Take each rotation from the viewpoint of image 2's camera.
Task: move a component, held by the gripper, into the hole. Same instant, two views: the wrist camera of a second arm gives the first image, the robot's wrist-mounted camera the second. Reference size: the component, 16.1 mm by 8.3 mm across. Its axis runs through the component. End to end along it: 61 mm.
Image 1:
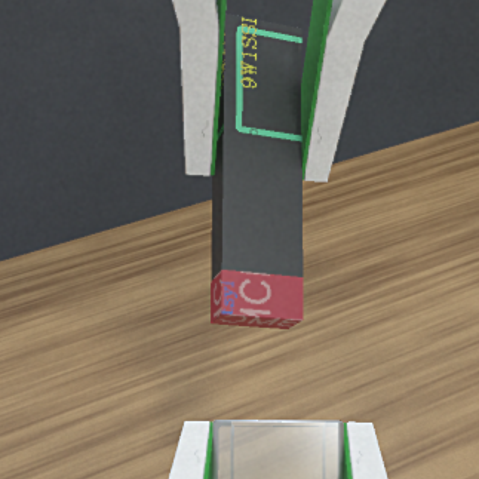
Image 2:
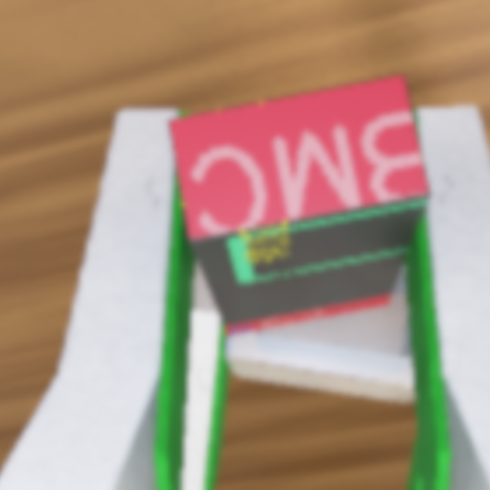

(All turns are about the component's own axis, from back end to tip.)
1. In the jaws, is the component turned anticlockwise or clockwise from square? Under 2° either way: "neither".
Anticlockwise
